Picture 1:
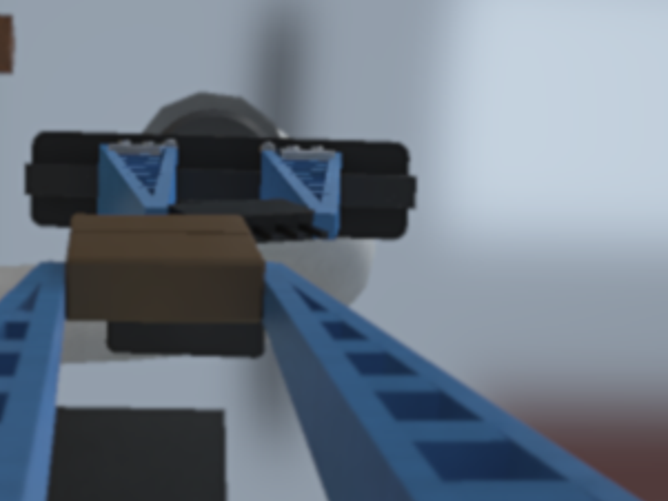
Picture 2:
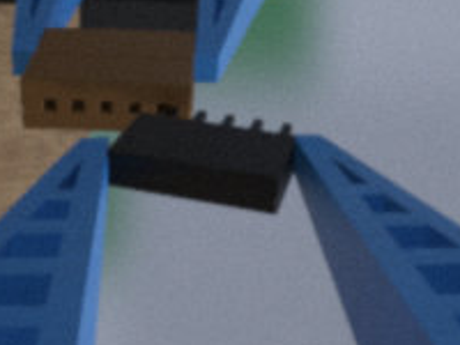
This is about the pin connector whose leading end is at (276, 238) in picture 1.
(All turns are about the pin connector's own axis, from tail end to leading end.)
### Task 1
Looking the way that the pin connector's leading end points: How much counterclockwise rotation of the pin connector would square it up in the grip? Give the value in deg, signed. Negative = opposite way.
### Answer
2
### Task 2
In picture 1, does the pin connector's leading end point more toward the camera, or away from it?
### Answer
toward
